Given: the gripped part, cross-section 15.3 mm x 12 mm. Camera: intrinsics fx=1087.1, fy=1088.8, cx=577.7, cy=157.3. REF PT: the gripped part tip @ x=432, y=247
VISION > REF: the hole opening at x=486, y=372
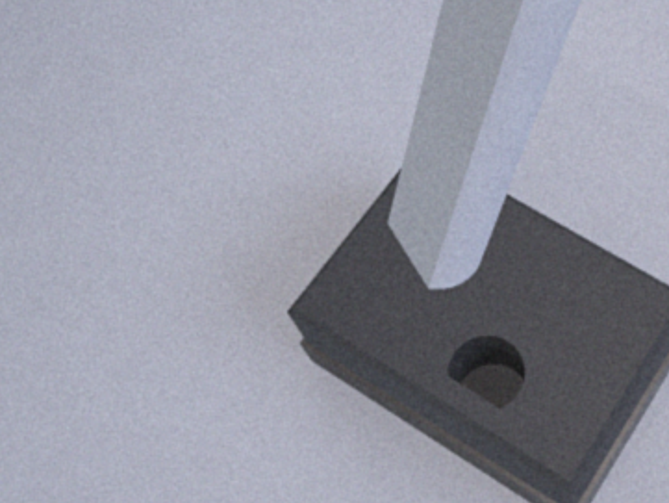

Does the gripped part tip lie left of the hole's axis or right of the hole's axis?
left
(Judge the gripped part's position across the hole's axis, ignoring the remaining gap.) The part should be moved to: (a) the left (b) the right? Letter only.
b
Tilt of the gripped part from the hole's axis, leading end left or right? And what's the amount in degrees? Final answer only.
left, 17°
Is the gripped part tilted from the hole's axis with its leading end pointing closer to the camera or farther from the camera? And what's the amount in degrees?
closer, 4°
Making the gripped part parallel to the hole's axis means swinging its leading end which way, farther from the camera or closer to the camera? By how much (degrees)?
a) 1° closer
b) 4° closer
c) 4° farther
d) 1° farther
c
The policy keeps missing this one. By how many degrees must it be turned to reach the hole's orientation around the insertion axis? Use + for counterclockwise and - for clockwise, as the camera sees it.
25°
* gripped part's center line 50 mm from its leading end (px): x=501, y=25
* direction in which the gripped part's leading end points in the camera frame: [-0.27, 0.58, 0.77]
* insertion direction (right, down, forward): [0.00, 0.48, 0.88]
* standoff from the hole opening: 64 mm
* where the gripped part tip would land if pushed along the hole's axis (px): x=469, y=376
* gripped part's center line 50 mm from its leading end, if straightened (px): x=380, y=64
